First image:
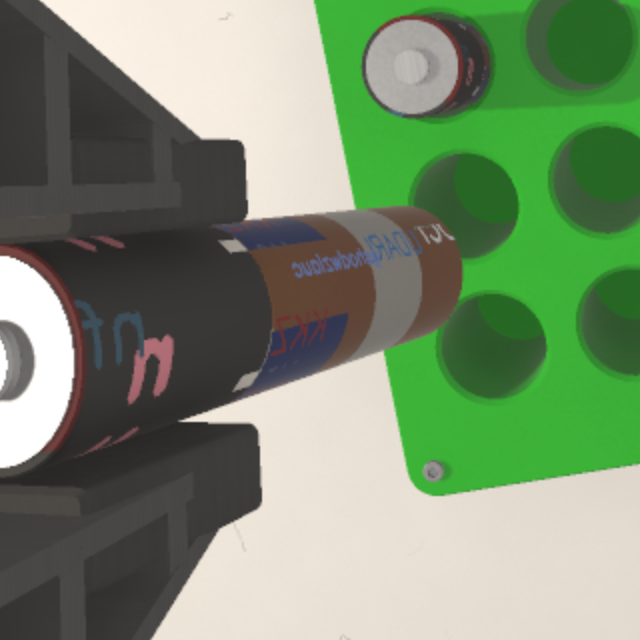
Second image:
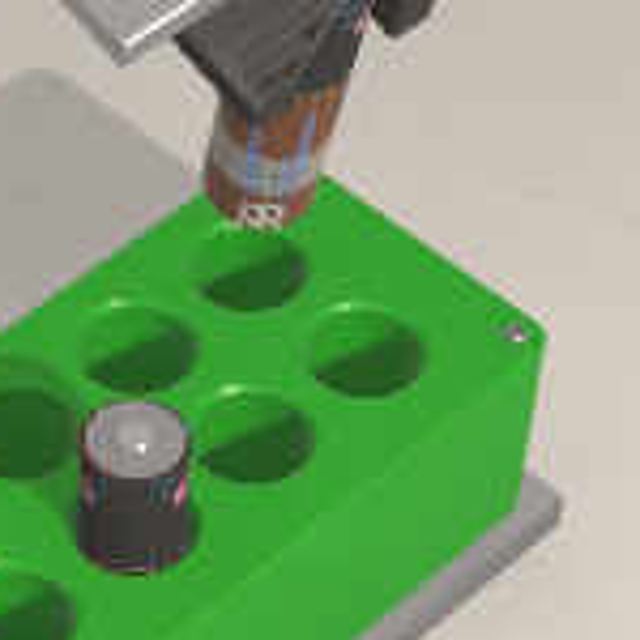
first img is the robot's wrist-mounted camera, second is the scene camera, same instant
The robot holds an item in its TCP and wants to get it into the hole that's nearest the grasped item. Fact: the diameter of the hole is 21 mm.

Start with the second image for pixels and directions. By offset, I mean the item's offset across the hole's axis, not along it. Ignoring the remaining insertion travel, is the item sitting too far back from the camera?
Yes.
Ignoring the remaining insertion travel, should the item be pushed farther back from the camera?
No.
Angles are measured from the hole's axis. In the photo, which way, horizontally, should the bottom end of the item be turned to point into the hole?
Right
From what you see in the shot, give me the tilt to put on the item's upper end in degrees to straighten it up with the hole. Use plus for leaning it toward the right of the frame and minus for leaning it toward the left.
-6°
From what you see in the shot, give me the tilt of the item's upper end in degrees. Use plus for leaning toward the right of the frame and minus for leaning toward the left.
6°
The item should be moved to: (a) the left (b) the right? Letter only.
b
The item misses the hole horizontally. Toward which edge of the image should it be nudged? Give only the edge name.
right
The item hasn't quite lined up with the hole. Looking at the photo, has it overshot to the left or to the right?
It has overshot to the left.
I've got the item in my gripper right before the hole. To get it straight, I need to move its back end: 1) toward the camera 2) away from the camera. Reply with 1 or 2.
2
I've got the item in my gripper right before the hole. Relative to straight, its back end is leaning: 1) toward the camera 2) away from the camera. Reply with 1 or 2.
1
